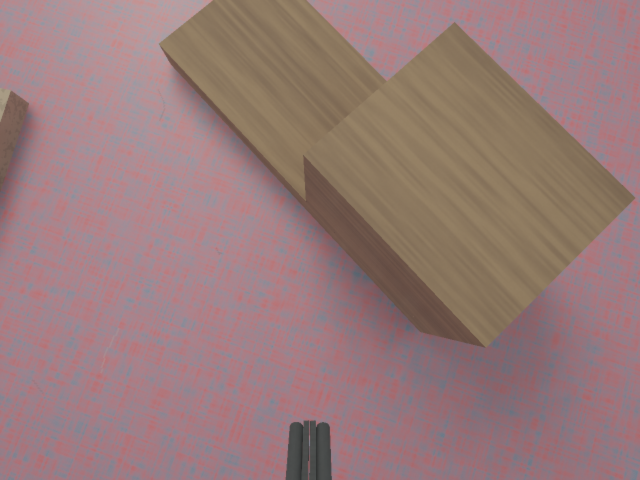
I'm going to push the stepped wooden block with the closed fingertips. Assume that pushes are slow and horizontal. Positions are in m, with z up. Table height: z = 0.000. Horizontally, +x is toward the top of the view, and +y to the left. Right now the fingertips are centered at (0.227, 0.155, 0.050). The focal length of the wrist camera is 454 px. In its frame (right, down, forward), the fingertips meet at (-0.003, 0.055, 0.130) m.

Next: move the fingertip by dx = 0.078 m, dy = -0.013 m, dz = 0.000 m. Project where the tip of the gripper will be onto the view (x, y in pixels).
(351, 169)

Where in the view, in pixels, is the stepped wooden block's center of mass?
(395, 173)

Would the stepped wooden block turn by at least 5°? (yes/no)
yes
